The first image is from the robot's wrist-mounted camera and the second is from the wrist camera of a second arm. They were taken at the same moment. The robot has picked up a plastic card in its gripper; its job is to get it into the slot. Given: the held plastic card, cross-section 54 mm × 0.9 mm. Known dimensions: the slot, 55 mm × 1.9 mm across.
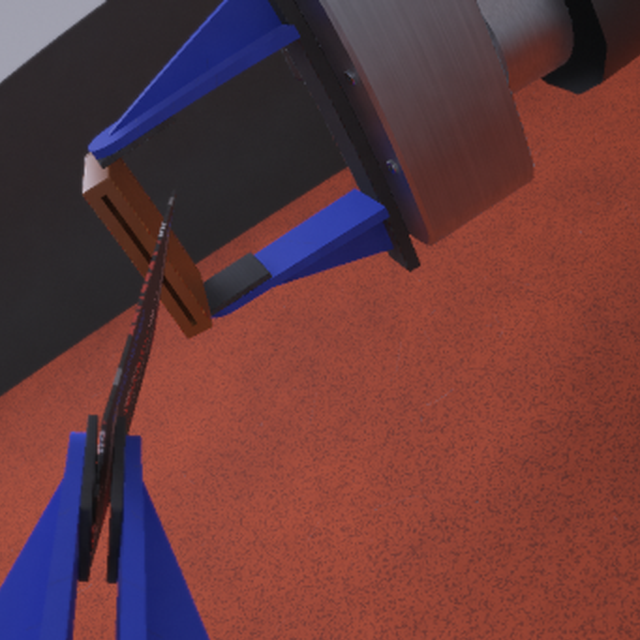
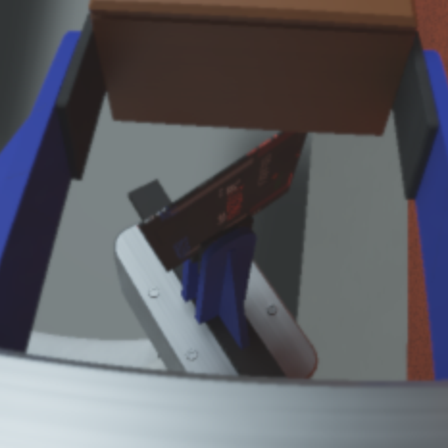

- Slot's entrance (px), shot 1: x=152, y=263
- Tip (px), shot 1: x=163, y=269
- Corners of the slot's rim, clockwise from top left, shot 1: x=101, y=198, x=106, y=195, x=197, y=322, x=192, y=325
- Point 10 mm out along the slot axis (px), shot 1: x=154, y=278
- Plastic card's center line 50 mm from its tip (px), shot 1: x=129, y=387
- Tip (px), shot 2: x=228, y=167
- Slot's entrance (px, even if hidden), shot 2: x=248, y=112
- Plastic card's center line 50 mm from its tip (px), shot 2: x=228, y=210
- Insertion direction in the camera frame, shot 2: [-0.02, -0.63, -0.78]
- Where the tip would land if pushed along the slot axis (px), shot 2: x=228, y=130
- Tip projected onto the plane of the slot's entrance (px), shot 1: x=159, y=244

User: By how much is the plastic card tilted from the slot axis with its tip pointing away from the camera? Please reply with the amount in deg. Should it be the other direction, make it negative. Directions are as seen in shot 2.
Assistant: -14.7

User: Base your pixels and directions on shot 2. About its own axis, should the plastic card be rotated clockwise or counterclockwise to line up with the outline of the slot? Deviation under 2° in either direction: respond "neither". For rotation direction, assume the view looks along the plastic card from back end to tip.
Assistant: Counterclockwise

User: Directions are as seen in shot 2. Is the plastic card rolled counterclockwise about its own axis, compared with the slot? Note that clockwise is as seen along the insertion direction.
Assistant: No

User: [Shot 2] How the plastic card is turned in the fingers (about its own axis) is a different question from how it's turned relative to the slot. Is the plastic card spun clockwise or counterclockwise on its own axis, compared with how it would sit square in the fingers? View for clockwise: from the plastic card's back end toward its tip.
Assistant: Clockwise

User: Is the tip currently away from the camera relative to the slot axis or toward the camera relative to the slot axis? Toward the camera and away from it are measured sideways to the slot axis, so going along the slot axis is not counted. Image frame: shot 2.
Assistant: Toward

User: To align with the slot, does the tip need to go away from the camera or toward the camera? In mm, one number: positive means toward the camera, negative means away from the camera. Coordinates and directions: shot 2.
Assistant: -5.1

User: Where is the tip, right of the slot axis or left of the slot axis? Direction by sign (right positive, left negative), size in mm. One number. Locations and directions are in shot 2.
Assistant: -4.5

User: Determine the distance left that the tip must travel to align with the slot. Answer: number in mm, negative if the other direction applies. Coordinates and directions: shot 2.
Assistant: -4.5

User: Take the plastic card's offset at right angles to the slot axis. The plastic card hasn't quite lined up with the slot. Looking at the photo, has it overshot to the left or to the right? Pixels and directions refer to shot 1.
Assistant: It has overshot to the right.

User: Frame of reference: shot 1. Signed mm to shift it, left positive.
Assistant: 3.0 mm

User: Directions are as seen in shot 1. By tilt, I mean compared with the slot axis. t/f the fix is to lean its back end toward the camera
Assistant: true

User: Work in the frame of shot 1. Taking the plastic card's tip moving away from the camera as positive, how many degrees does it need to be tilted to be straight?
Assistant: 5.7°
